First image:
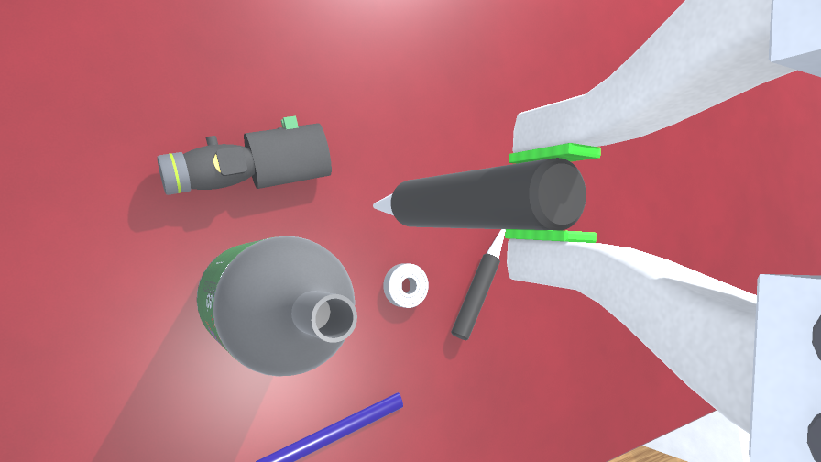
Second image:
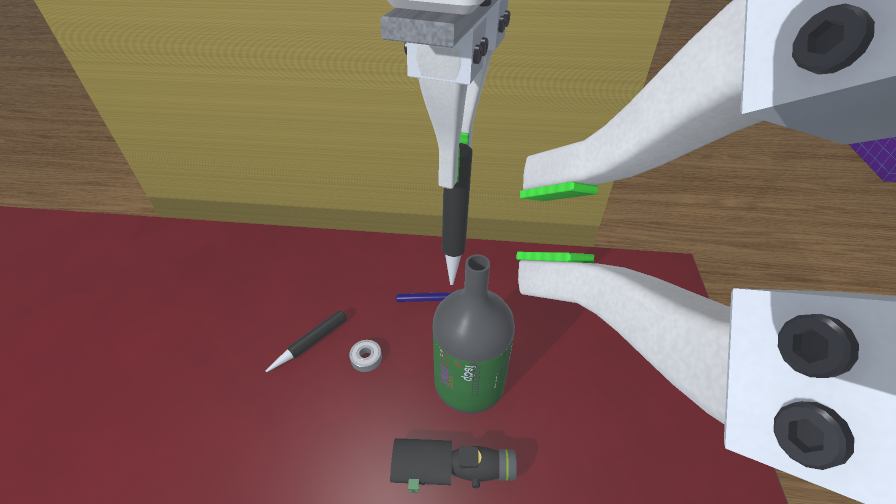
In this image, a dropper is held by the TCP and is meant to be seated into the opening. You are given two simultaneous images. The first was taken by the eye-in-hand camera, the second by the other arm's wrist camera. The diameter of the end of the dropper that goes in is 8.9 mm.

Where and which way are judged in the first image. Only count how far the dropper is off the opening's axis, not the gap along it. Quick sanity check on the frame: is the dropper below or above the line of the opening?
Above

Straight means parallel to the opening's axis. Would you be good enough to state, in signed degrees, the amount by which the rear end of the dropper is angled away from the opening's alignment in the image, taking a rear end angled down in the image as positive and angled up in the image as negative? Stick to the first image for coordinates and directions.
+4°

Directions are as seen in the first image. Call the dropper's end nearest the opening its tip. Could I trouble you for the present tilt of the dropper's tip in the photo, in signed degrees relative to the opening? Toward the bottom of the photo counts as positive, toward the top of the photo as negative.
-4°

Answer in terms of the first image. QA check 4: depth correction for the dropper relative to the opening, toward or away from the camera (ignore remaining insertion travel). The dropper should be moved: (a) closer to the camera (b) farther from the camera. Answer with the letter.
a
